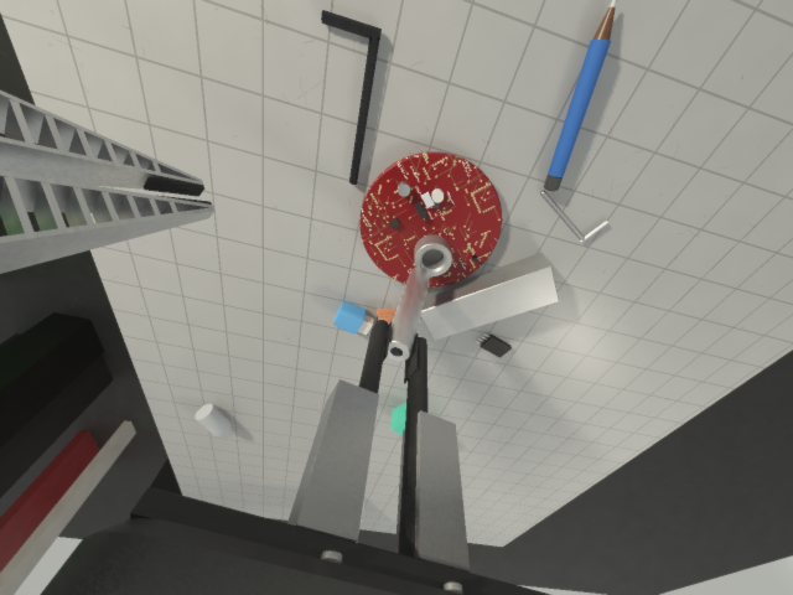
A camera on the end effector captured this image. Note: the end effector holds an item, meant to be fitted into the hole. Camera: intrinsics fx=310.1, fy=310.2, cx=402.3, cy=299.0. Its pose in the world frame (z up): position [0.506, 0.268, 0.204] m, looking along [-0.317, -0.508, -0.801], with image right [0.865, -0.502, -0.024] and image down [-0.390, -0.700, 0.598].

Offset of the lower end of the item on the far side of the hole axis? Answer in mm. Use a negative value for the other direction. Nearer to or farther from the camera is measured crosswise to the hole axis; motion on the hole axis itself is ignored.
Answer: 10.2
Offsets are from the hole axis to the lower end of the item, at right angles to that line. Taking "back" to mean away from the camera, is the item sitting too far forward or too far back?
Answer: too far back
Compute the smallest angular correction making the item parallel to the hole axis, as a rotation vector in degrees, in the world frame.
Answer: [5, 10, 0]
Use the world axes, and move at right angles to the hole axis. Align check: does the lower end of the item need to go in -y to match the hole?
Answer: No
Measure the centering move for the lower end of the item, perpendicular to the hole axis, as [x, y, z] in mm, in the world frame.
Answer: [13.0, 5.3, 0.0]
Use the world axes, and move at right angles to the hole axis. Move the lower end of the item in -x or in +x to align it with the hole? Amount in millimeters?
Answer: +x, 13.0 mm
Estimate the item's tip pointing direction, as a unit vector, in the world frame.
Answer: [0.17, -0.08, -0.98]
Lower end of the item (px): (420, 275)
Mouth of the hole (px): (433, 260)
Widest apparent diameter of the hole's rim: 23 px
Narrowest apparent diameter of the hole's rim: 19 px
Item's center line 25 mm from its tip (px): (413, 297)
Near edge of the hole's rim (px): (432, 250)
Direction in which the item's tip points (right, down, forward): [0.21, -0.60, 0.77]
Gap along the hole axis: 1.5 mm
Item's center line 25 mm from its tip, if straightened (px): (420, 297)
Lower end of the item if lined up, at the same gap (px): (433, 262)
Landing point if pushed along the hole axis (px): (419, 274)
